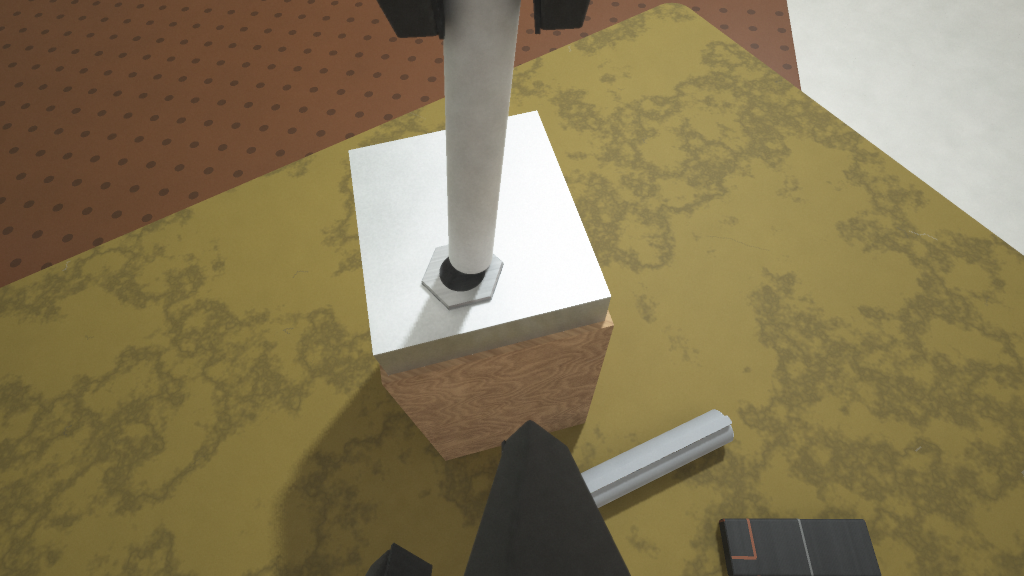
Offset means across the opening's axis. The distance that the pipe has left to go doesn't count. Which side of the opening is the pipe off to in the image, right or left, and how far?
Right, 3 mm
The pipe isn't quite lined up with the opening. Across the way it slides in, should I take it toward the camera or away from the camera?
toward
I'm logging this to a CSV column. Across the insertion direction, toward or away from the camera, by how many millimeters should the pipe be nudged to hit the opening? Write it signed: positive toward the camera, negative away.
4
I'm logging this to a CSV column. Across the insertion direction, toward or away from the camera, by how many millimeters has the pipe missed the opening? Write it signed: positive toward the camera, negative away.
-4
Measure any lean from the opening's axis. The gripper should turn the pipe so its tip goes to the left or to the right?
So the tip goes to the right.
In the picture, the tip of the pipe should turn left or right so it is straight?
right
